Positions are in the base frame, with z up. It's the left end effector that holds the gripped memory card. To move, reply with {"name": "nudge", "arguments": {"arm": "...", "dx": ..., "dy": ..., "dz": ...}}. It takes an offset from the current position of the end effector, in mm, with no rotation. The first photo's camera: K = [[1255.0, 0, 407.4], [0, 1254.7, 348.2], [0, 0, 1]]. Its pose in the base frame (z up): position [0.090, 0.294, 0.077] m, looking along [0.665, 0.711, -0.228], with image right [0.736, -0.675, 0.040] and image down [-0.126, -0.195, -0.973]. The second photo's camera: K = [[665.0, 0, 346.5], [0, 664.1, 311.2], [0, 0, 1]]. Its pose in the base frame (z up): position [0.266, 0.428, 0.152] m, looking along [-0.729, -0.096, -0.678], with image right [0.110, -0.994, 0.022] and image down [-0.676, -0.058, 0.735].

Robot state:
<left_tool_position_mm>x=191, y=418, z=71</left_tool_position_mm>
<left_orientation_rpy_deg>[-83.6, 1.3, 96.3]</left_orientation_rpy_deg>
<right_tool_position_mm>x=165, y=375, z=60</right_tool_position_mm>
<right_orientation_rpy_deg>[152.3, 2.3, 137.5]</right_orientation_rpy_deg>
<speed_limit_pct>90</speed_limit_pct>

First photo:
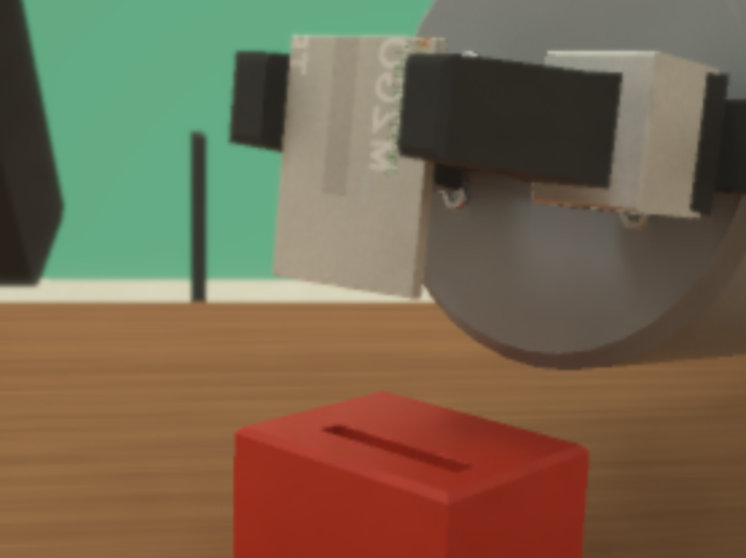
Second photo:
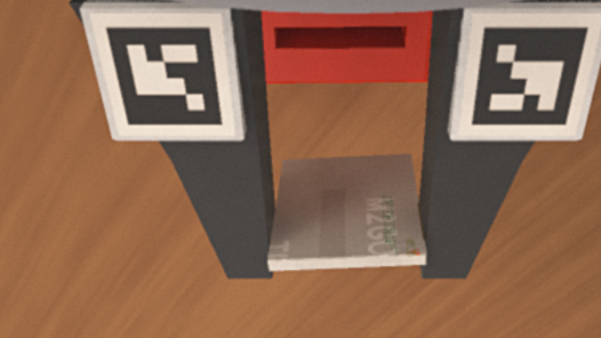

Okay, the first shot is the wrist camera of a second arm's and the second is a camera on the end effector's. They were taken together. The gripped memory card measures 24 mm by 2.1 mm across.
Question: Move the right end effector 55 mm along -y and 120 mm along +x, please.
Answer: {"name": "nudge", "arguments": {"arm": "right", "dx": 120, "dy": -55, "dz": 0}}
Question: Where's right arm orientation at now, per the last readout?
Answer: [152.3, 2.3, 137.5]
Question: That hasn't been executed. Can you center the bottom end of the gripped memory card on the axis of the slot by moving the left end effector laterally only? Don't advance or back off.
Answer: {"name": "nudge", "arguments": {"arm": "left", "dx": 12, "dy": 2, "dz": 0}}
